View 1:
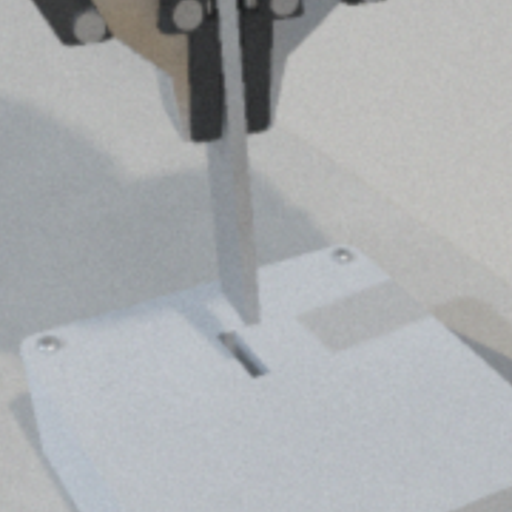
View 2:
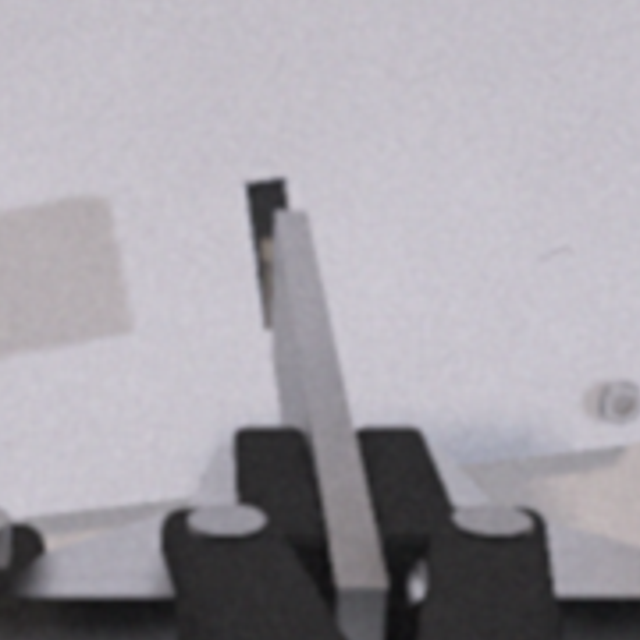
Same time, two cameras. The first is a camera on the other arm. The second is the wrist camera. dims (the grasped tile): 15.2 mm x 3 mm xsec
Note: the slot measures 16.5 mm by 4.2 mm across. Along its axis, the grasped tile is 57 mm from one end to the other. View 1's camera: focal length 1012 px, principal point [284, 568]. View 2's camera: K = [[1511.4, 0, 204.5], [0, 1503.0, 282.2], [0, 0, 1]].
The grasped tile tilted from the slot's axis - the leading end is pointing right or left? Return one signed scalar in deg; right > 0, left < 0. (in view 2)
-1
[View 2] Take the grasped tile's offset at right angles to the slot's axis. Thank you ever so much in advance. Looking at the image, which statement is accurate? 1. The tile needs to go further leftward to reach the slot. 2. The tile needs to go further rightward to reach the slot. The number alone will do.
1
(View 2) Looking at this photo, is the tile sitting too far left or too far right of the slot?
It's sitting too far right.
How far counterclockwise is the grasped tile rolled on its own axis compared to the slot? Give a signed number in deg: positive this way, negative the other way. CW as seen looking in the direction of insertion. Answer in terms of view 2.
-8
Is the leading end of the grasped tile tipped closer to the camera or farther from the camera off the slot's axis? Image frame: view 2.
Closer
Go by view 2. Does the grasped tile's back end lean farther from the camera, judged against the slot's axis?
Yes
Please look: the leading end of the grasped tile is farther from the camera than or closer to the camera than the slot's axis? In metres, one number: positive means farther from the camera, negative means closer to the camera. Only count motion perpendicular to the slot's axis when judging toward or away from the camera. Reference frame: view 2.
-0.001
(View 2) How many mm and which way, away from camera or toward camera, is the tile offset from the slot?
1 mm toward the camera.
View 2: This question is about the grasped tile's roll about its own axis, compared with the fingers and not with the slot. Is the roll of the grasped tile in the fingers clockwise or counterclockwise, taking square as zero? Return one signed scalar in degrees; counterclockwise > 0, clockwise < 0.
0
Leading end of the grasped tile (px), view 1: [240, 307]
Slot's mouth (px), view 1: [243, 352]
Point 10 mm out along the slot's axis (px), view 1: [242, 311]
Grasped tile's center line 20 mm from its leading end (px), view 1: [231, 209]
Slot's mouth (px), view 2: [274, 256]
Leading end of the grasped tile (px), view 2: [288, 282]
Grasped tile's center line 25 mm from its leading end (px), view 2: [311, 417]
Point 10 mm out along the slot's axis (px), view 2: [278, 289]
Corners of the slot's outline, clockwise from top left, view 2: [243, 183], [285, 178], [303, 327], [264, 332]
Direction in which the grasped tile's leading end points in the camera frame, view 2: [-0.02, -0.44, 0.90]
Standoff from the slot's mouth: 0.012 m
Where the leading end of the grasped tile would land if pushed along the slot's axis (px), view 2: [283, 242]
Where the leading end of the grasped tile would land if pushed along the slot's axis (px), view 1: [241, 357]
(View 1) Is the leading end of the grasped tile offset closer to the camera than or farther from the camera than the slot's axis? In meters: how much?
0.002 m closer
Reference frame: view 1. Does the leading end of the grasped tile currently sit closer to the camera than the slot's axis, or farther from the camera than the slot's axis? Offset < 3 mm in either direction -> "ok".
ok
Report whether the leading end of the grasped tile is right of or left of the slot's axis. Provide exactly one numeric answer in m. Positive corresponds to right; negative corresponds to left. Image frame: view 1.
0.000
